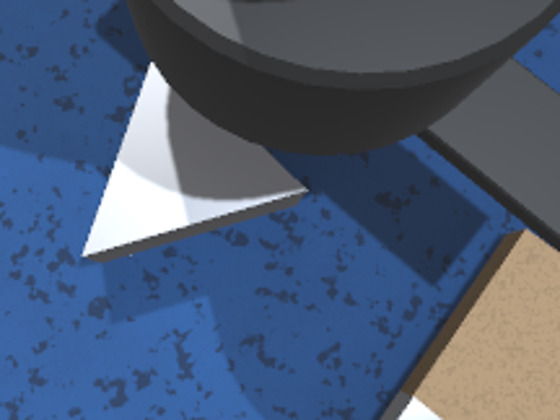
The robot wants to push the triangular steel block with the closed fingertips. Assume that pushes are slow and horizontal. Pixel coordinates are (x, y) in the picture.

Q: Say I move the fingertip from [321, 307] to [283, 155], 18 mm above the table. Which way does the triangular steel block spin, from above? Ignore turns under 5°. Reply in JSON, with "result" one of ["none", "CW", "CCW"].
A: {"result": "CCW"}
